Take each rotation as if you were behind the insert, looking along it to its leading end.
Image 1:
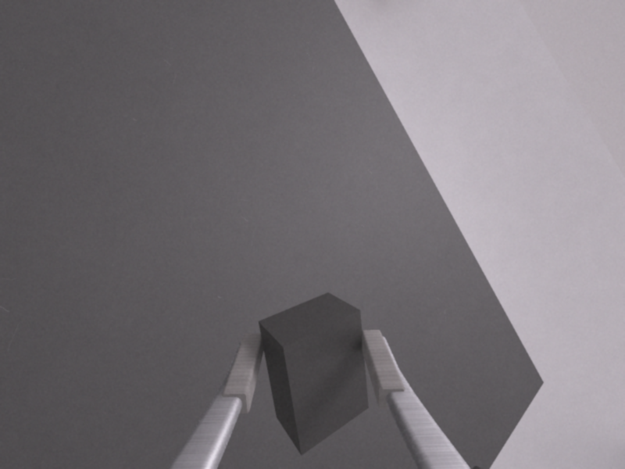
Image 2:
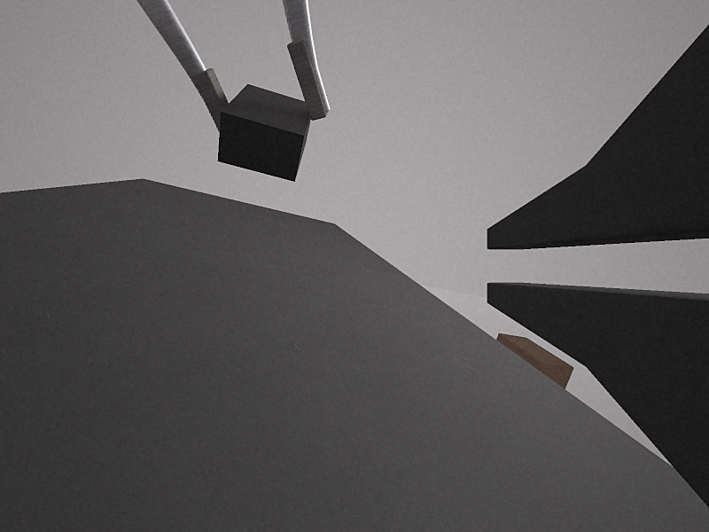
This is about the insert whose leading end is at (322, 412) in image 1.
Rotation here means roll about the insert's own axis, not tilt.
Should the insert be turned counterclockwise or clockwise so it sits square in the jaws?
clockwise
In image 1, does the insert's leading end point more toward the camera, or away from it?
away
